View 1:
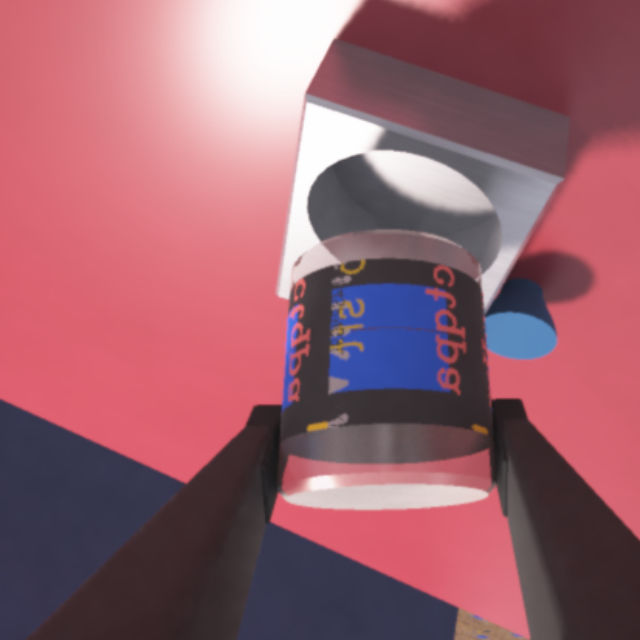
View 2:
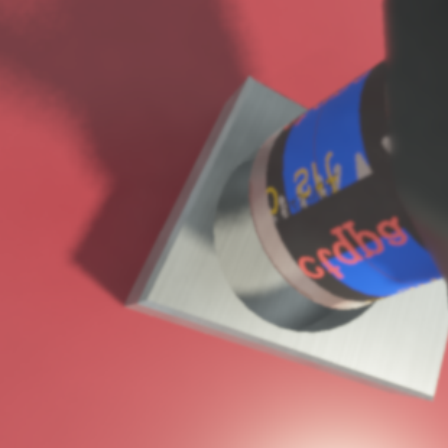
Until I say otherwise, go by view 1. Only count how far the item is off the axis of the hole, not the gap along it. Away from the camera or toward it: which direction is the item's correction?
Away from the camera.
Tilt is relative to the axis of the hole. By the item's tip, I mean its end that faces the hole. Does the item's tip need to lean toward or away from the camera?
It needs to lean away from the camera.
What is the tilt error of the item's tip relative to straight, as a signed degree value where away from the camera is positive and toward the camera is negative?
-11.9°
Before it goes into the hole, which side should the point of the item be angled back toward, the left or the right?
It should be angled back toward the right.
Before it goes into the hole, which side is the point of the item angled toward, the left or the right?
It's angled toward the left.
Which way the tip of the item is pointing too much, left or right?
It points too much to the left.
